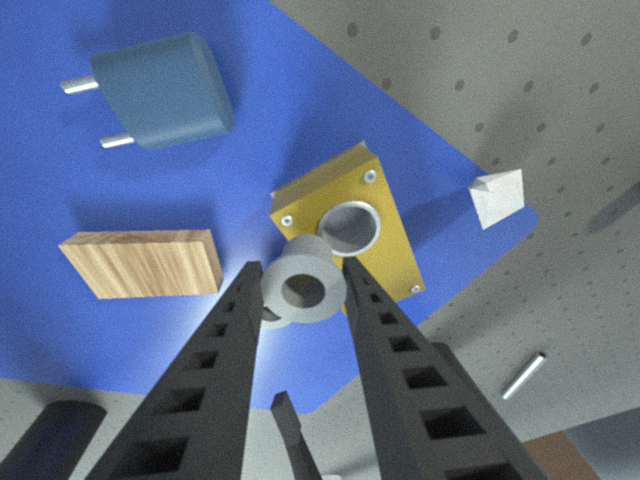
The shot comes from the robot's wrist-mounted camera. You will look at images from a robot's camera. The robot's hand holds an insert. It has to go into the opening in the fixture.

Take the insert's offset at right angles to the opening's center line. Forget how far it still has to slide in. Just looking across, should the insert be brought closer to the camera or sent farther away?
closer
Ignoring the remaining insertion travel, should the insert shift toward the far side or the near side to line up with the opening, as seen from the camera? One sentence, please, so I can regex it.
It should shift toward the near side.
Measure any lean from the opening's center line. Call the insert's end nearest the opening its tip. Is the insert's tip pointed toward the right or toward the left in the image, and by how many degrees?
Toward the right, 5°
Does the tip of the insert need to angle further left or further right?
Further left
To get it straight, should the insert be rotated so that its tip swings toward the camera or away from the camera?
Toward the camera
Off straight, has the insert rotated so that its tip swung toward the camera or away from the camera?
Away from the camera
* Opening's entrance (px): (349, 231)
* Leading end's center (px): (307, 256)
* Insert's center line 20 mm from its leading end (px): (304, 285)
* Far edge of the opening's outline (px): (352, 252)
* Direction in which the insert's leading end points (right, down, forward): [0.02, -0.45, 0.89]
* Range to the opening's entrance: 10.2 cm
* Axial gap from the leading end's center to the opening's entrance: 7.0 mm
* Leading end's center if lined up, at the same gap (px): (353, 239)
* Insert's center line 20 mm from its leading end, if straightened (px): (310, 289)
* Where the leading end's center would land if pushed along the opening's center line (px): (307, 247)
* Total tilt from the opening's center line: 9°
